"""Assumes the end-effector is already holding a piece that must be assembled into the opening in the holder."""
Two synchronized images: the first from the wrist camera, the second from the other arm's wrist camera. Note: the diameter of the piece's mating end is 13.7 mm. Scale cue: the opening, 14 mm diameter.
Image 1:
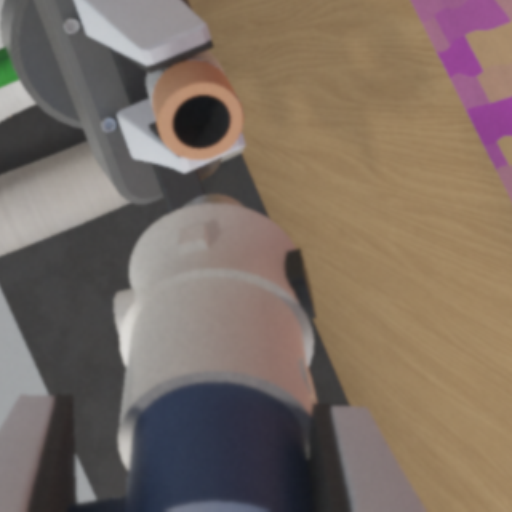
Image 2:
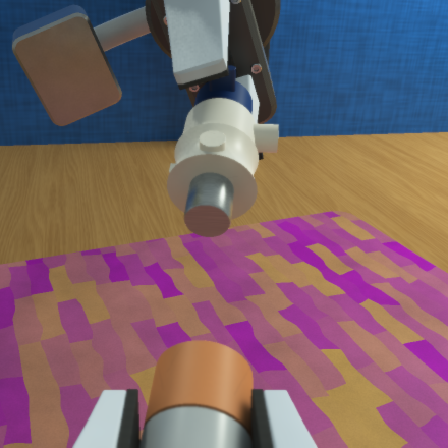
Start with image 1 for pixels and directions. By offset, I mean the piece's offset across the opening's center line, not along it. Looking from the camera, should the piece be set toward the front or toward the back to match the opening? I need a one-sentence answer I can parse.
It should be set toward the back.
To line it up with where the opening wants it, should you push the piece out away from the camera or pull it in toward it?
Push out
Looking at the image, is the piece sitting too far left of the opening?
Yes
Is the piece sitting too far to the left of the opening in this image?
Yes
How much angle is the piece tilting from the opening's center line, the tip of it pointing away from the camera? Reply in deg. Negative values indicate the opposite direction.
-1
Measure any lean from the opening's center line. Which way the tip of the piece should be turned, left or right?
It should be turned to the left.
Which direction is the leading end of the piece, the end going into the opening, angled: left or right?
right
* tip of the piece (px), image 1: (214, 225)
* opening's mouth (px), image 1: (201, 122)
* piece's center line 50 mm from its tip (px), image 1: (218, 471)
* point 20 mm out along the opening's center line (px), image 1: (217, 160)
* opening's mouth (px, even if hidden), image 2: (203, 373)
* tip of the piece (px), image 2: (207, 221)
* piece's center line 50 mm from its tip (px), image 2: (221, 122)
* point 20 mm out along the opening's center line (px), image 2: (211, 304)
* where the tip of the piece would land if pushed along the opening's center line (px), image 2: (188, 355)
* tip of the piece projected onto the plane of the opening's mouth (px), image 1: (177, 117)
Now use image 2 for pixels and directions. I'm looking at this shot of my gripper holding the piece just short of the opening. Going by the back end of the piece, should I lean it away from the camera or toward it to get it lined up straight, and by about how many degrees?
Away from the camera, 11°
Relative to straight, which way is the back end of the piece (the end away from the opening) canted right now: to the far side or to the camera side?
Camera side
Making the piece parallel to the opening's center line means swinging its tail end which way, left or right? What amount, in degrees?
0°
